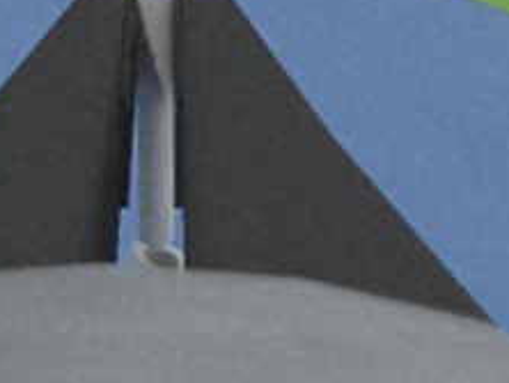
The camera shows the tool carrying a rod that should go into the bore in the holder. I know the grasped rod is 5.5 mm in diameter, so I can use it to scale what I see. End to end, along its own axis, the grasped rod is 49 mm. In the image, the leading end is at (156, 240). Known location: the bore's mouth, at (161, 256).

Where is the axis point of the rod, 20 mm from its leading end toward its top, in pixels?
(155, 124)

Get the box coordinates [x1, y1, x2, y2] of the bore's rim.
[143, 245, 178, 268]

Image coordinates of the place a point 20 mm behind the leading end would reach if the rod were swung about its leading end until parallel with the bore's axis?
(205, 132)

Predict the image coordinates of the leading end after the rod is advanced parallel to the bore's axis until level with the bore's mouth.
(150, 252)

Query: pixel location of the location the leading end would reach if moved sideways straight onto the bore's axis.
(166, 244)

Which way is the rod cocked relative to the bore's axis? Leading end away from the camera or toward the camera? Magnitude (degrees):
5.9° away

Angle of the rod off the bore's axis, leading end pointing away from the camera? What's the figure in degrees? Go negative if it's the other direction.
5.9

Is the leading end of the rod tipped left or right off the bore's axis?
right

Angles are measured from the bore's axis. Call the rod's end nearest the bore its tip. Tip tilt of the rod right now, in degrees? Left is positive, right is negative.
-21.2°
